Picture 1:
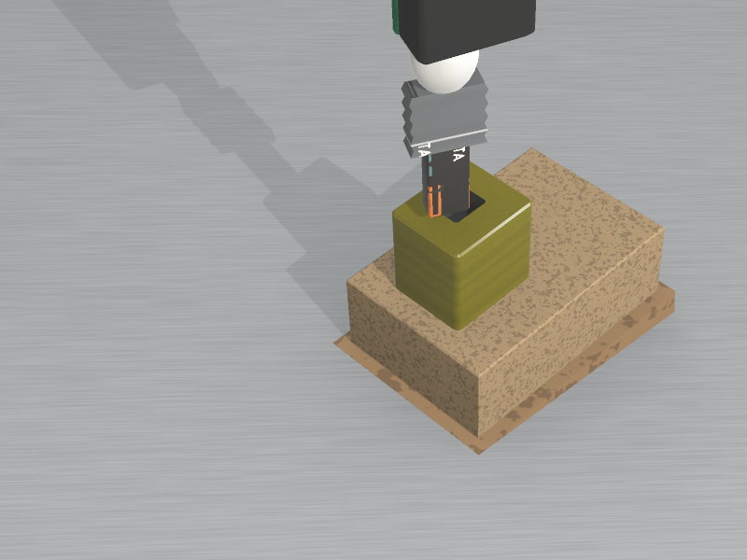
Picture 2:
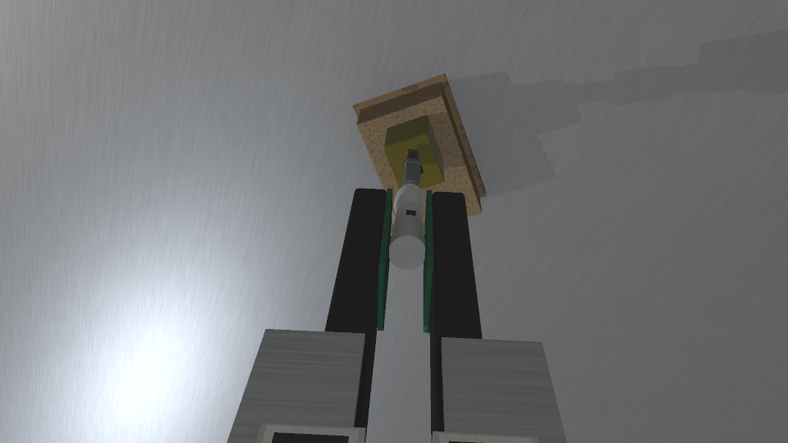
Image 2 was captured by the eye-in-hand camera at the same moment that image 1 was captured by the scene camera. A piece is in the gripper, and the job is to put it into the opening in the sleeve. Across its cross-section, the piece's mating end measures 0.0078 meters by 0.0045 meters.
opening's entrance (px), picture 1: x=462, y=206
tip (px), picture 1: x=446, y=206
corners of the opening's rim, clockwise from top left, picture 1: x=436, y=211, x=467, y=188, x=487, y=201, x=456, y=223
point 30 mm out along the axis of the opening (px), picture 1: x=461, y=78
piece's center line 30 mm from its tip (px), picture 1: x=444, y=76
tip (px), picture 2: x=411, y=158
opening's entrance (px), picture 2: x=414, y=165
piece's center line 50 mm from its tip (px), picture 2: x=408, y=227
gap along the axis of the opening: 0.26 cm
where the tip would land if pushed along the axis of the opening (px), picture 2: x=411, y=156
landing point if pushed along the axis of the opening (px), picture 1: x=446, y=216
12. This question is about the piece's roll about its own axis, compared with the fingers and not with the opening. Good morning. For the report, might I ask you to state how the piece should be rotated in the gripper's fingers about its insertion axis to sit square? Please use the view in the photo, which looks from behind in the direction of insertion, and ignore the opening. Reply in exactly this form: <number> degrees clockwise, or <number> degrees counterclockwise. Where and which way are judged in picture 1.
7 degrees counterclockwise
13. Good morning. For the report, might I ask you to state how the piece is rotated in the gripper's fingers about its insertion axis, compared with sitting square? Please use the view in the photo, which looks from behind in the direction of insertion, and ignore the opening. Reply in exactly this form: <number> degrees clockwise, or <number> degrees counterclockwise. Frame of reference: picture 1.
7 degrees clockwise
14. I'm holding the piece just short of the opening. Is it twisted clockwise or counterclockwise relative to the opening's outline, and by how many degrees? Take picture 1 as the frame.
Clockwise, 29 degrees.
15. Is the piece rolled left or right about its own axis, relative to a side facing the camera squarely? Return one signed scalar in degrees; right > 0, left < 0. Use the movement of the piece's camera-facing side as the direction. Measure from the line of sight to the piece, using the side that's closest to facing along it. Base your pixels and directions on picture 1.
+17
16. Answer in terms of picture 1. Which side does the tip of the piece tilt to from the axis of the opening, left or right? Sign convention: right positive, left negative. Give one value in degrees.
0
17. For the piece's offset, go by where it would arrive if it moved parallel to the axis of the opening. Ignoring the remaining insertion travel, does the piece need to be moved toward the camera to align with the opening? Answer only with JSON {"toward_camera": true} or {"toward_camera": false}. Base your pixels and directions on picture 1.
{"toward_camera": false}
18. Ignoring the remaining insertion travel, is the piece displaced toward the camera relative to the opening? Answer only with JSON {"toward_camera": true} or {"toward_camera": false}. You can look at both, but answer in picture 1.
{"toward_camera": true}
